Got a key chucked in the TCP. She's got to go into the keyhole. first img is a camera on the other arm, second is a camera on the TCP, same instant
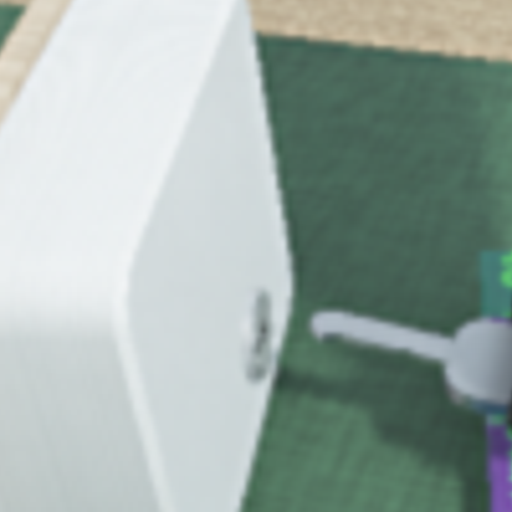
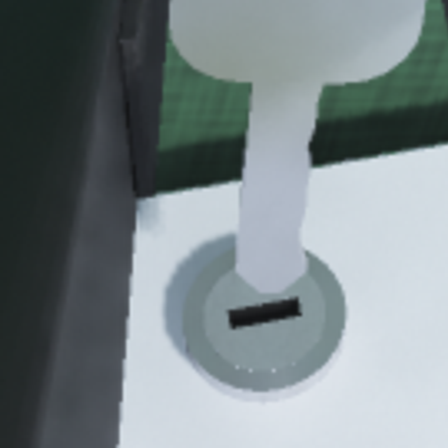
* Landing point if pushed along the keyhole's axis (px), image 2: (272, 342)
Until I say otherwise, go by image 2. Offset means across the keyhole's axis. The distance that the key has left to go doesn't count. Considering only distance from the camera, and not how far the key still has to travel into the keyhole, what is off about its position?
It is too close to the camera
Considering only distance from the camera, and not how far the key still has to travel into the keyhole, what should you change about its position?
Move it farther from the camera
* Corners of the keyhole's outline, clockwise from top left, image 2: (227, 310), (298, 297), (301, 316), (230, 329)
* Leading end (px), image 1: (312, 322)
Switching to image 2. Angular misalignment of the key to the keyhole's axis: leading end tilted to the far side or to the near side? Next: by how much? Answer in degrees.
11° to the near side
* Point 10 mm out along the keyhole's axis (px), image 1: (312, 335)
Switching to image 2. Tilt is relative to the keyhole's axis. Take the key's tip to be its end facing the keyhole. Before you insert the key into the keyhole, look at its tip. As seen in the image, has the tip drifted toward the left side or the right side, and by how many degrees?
The left side, 7 degrees
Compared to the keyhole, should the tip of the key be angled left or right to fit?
Right.
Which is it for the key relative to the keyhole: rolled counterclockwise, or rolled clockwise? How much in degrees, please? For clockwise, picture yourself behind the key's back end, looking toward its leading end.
7° clockwise
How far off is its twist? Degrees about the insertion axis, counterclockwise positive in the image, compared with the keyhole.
-7
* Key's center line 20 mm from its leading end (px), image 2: (284, 135)
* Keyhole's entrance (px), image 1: (262, 334)
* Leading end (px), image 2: (269, 285)
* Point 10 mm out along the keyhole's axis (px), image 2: (261, 258)
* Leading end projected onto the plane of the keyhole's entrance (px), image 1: (259, 321)
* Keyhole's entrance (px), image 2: (264, 313)
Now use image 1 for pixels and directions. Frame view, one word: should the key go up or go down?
down
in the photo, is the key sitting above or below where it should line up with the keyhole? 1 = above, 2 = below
1
